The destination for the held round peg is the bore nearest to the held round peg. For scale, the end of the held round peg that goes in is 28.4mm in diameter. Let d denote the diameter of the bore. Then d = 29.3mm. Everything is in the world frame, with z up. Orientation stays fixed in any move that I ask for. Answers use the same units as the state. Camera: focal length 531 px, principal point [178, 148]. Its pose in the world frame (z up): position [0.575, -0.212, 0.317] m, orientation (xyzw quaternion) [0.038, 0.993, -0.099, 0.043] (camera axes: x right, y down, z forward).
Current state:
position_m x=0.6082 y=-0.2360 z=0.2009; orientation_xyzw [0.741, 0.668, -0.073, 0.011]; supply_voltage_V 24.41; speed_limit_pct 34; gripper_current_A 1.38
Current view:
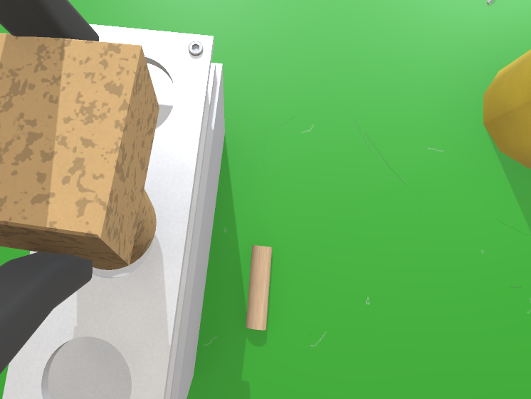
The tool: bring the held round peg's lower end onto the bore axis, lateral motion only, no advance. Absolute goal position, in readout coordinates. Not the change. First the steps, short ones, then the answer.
Now at x=0.6082 y=-0.2360 z=0.2009
Move by x=0.0028 y=0.0022 z=0.0000
x: 0.6082 + 0.0028 = 0.6110
y: -0.2360 + 0.0022 = -0.2338
z: 0.2009 + 0.0000 = 0.2009
Answer: x=0.6110 y=-0.2338 z=0.2009
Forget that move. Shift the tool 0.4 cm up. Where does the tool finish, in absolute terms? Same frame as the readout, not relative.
x=0.6082 y=-0.2360 z=0.2049
